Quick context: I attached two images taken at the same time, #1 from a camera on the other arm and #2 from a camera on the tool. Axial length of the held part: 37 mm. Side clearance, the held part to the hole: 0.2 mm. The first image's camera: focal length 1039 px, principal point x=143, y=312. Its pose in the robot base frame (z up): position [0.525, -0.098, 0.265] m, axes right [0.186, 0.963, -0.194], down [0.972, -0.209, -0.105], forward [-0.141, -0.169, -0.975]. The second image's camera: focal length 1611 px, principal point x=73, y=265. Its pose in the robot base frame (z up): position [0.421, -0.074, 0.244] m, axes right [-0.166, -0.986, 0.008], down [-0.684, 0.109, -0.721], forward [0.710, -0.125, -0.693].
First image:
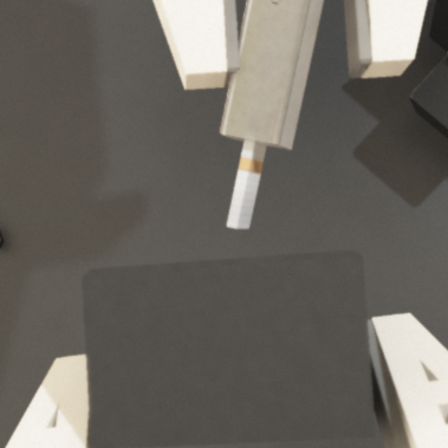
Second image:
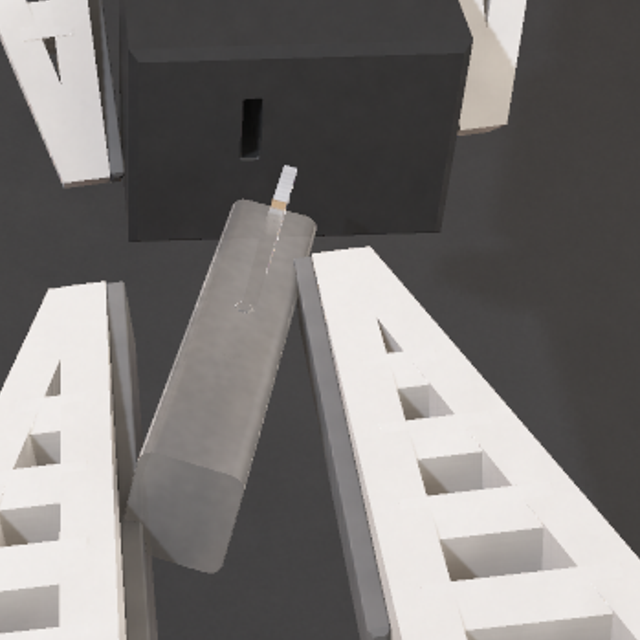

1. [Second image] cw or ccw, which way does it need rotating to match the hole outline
ccw
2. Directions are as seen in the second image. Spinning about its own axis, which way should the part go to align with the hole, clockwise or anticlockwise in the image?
It should go anticlockwise.
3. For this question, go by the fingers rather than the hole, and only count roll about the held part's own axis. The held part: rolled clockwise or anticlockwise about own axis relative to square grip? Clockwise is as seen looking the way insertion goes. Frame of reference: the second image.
Clockwise
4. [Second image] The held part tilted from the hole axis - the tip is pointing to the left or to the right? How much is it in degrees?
Right, 14°
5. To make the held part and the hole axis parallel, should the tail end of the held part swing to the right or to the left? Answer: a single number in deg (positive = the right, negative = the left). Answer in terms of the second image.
14
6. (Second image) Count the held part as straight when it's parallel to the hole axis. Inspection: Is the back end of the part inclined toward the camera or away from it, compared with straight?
The back end is inclined 13° toward the camera.
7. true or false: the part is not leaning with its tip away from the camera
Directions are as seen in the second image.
false
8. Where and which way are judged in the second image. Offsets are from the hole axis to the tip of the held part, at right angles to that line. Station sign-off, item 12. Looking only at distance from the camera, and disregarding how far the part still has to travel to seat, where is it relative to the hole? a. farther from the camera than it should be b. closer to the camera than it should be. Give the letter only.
a
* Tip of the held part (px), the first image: x=238, y=227
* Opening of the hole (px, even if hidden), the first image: x=260, y=264
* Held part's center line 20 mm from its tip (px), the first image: x=282, y=17
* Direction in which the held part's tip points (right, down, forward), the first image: [-0.19, 0.97, 0.14]
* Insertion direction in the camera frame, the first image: [0.05, 1.00, -0.07]
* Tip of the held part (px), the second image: x=283, y=194
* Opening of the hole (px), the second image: x=251, y=129
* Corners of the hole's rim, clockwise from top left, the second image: x=244, y=100, x=262, y=99, x=258, y=158, x=240, y=158
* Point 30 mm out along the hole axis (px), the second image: x=304, y=431
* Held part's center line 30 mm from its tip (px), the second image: x=204, y=440
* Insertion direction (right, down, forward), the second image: [-0.02, -0.66, 0.75]
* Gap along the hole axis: 4.0 mm
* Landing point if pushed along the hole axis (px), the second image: x=277, y=160
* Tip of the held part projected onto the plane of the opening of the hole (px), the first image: x=240, y=269
